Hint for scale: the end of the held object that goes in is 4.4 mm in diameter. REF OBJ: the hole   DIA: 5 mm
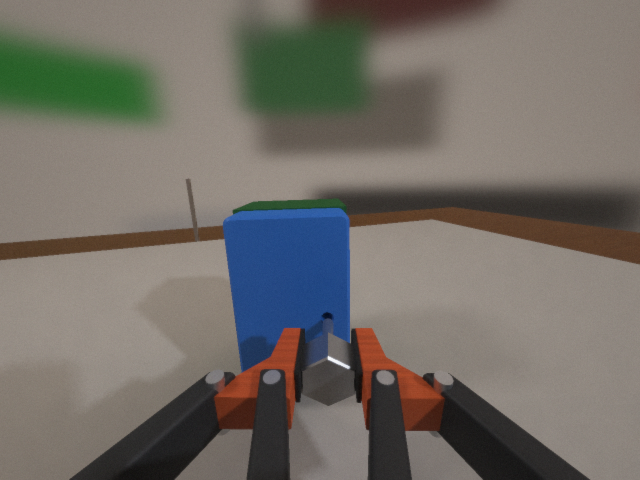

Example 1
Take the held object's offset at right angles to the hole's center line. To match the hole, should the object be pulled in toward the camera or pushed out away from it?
Pulled in
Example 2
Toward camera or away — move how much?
1 mm toward the camera.
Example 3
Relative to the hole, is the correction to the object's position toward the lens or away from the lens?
Toward the lens
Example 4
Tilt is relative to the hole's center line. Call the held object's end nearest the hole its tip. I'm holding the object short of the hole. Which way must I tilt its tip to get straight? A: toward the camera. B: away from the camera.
B
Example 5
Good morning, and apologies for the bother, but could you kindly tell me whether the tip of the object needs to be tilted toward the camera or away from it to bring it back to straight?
Away
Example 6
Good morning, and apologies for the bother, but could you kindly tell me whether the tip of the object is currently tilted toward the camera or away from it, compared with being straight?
Toward
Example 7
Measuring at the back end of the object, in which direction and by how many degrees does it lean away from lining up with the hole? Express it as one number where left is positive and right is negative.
+3°
